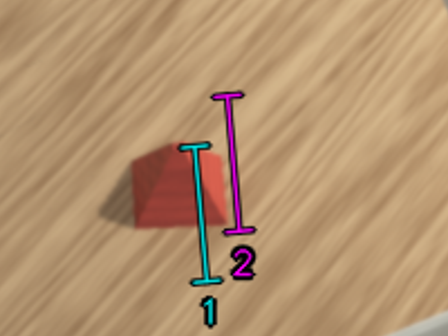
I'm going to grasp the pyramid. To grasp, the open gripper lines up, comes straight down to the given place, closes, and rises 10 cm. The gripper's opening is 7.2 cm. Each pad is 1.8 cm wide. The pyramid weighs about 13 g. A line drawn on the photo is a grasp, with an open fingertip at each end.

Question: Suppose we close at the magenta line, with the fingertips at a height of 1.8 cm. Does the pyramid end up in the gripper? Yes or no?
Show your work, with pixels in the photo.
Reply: Open fingertips: [227, 95] and [239, 231]
Way in: clear.
Between the pads: nothing. They close 0.5 cm to the side of it.
Answer: No
